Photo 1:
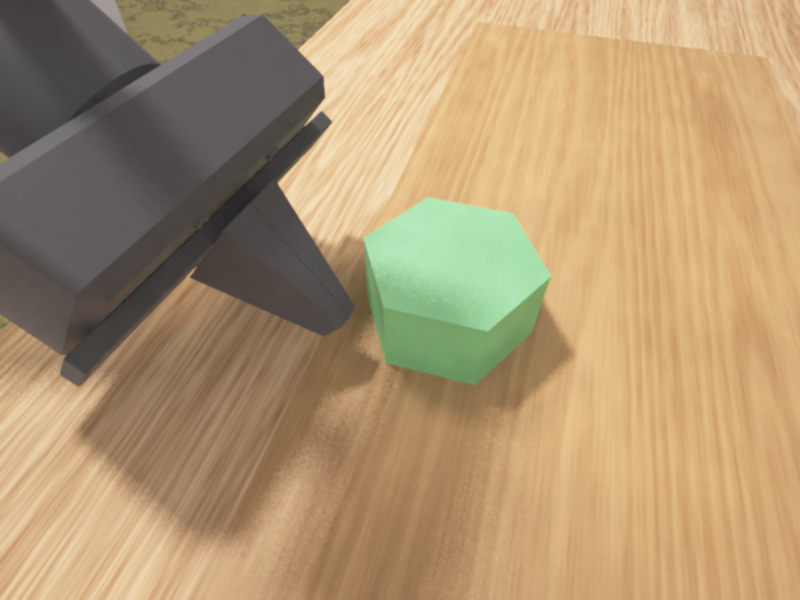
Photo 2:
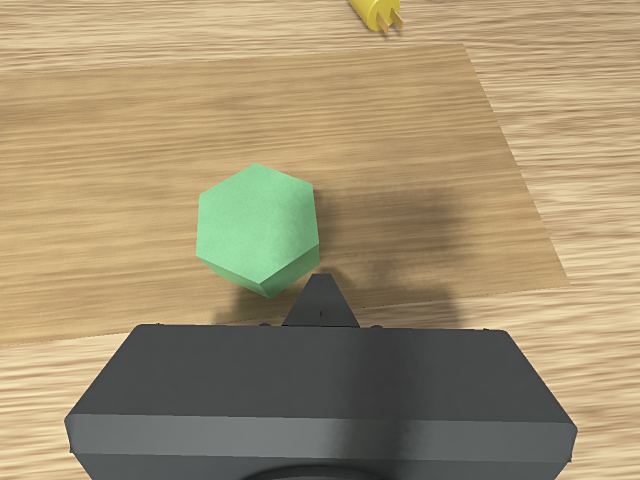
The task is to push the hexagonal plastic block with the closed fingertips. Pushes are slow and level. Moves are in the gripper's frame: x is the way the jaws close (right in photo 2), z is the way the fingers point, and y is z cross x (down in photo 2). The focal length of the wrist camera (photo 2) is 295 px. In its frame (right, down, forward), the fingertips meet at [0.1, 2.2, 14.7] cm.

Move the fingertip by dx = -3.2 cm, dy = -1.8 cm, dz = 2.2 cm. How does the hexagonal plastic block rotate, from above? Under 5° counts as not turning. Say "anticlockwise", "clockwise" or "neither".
neither

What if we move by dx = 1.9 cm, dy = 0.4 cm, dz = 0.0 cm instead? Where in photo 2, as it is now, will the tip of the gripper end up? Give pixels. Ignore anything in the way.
[358, 291]
